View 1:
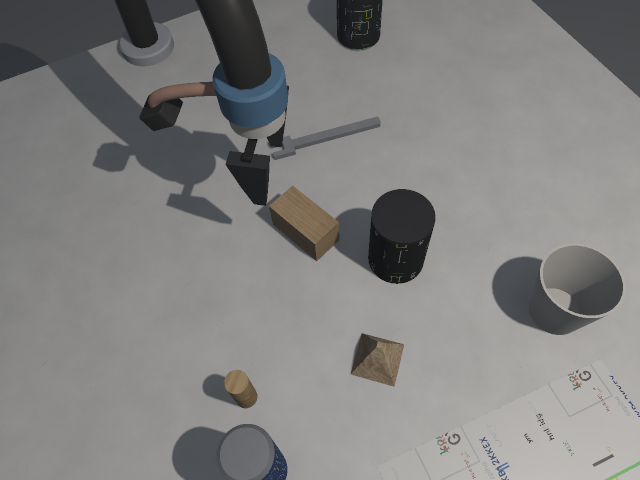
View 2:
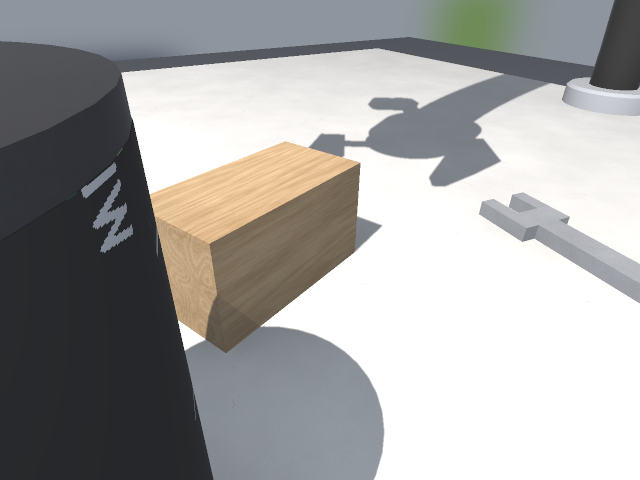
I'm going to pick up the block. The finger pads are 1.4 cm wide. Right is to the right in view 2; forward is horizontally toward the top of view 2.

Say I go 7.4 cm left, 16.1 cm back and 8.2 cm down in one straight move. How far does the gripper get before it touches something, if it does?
About 14.9 cm
